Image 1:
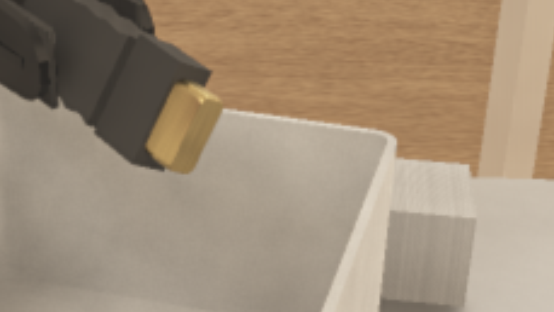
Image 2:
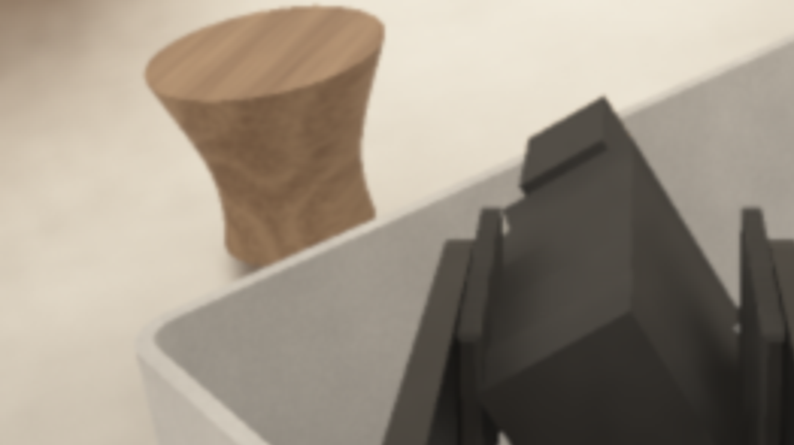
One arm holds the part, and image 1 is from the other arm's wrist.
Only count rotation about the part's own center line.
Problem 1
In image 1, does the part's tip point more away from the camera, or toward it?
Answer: Toward

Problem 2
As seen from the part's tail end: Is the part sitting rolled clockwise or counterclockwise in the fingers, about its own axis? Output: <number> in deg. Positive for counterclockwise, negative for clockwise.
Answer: 31
